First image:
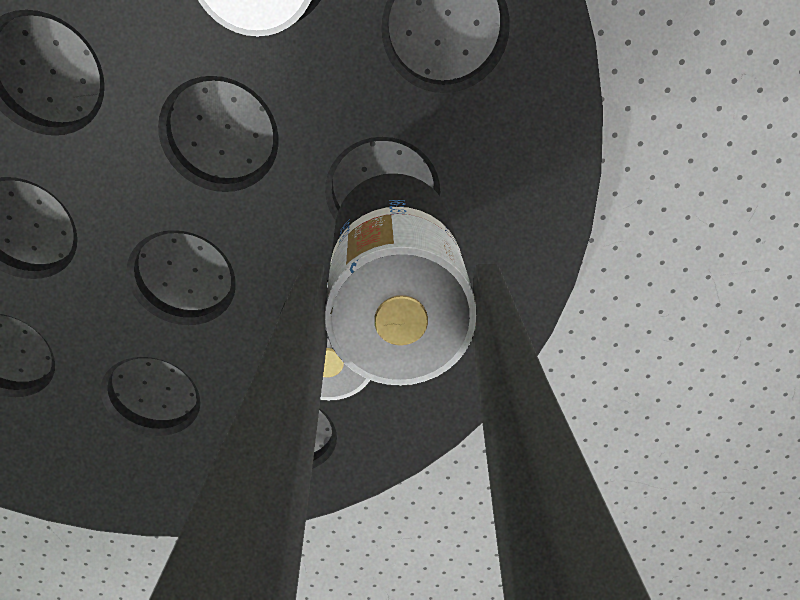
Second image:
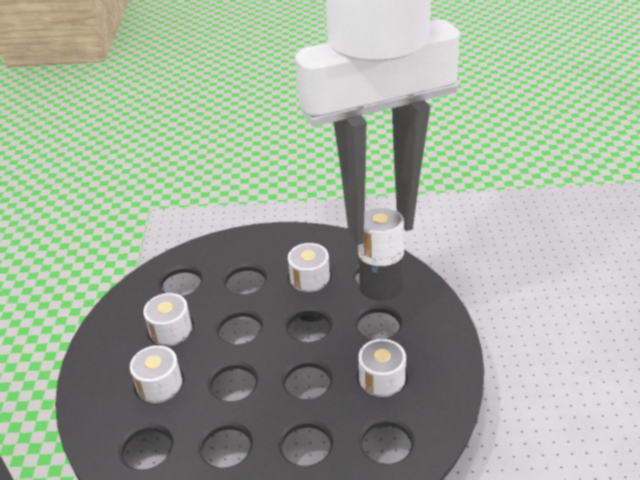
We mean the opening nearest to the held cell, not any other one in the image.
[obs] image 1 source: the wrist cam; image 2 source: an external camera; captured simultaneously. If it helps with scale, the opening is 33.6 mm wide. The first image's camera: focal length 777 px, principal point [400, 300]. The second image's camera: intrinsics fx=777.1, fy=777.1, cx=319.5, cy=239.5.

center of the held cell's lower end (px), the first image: [392, 229]
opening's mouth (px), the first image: [382, 192]
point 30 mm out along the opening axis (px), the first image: [380, 231]
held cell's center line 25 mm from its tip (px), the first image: [395, 260]
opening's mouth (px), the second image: [378, 321]
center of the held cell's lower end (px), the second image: [381, 287]
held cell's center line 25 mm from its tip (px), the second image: [380, 260]
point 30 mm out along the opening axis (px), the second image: [378, 294]
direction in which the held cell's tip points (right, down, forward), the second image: [0.05, 0.83, 0.55]
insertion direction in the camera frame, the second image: [0.05, 0.76, 0.65]
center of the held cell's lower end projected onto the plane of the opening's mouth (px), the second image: [381, 318]
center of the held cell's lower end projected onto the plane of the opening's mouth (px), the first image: [393, 185]
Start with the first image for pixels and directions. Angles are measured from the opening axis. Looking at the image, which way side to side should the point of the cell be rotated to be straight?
Right
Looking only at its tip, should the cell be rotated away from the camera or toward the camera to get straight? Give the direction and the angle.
Toward the camera, 7°
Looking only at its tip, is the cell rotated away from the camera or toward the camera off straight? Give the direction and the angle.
Away from the camera, 7°
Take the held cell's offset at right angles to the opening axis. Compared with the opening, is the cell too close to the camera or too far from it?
Too close
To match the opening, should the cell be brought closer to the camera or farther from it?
Farther
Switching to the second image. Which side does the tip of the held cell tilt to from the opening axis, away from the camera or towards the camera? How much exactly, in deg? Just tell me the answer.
7° towards
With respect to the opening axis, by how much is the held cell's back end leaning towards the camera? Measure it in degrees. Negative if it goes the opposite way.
-7
